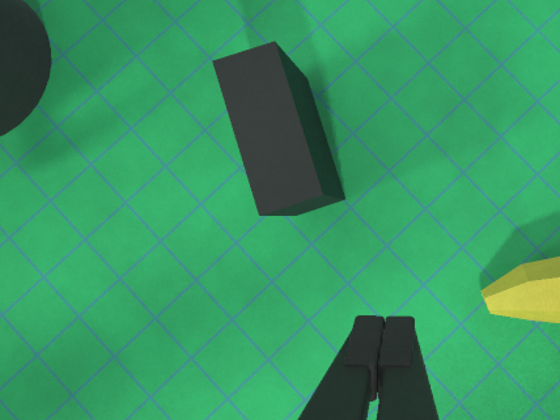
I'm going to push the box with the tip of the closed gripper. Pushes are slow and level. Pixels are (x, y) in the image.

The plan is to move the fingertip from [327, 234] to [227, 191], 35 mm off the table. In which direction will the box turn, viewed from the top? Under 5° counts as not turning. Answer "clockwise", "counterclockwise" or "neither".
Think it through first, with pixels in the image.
In the image, it goes mostly left.
The center of mass is at [286, 137].
The push's line passes below the center of mass.
Pushing left, below the center of mass, turns it clockwise.
Answer: clockwise
